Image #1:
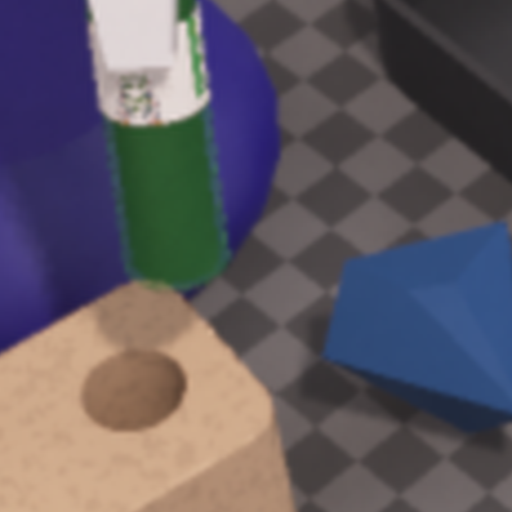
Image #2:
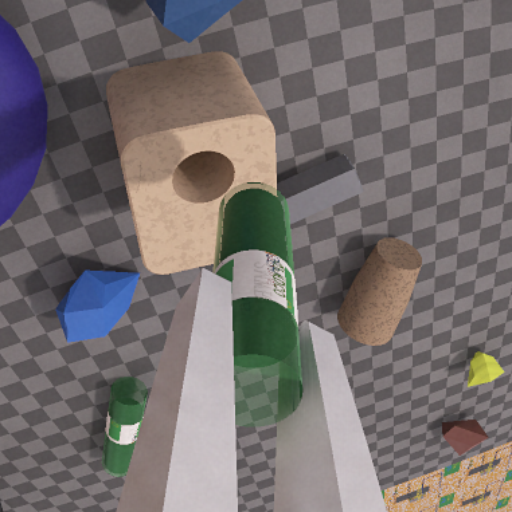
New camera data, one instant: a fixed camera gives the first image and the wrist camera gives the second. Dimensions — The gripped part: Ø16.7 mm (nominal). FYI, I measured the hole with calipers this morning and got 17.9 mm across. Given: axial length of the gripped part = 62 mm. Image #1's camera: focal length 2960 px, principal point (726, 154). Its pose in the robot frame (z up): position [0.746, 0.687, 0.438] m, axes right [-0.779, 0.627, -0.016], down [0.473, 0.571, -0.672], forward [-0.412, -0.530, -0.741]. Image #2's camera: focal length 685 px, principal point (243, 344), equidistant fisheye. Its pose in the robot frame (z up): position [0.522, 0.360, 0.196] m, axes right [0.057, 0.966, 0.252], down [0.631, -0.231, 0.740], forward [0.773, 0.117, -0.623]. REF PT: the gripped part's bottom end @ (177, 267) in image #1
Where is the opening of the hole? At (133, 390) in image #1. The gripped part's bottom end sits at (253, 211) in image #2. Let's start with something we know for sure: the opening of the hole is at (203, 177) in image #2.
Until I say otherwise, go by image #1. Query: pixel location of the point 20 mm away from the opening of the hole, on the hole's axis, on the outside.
(113, 315)
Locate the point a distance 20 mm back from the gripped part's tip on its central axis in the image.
(163, 159)
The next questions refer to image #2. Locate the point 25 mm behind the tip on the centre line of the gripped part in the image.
(253, 269)
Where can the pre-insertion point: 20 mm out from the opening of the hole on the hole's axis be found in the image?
(220, 221)
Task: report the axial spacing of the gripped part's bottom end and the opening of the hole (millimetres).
31
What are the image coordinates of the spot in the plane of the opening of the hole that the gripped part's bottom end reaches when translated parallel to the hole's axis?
(224, 143)
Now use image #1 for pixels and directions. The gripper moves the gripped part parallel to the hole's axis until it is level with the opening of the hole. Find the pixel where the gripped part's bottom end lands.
(205, 383)
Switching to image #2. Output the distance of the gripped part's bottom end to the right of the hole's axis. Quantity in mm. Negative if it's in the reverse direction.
9
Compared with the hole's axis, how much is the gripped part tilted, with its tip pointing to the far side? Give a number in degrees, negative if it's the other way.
14
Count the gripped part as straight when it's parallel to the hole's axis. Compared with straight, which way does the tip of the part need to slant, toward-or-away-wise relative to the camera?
Toward the camera
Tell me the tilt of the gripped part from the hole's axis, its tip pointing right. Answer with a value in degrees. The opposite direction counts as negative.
12
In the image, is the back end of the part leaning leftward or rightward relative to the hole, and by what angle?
Leftward, 12°
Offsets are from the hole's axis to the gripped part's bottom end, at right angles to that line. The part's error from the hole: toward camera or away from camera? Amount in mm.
Toward camera, 8 mm.
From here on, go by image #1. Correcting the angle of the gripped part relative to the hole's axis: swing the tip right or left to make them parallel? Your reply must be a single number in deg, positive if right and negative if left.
5
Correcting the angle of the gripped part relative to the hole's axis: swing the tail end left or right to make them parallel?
left
